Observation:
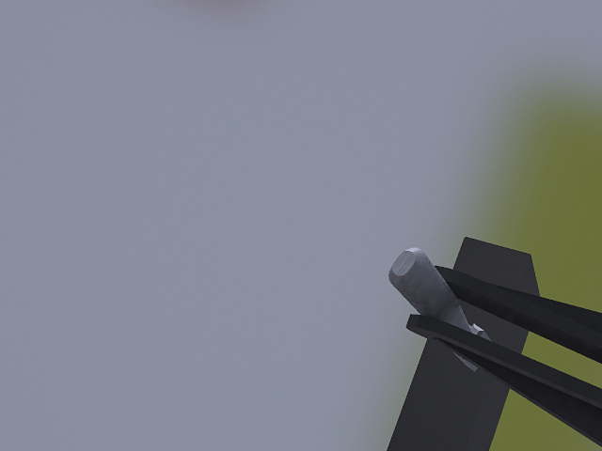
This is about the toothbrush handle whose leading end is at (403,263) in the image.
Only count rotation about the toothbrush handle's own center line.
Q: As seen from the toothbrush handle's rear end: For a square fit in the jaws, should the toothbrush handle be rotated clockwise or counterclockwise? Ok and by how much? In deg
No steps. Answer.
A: clockwise, 18 degrees
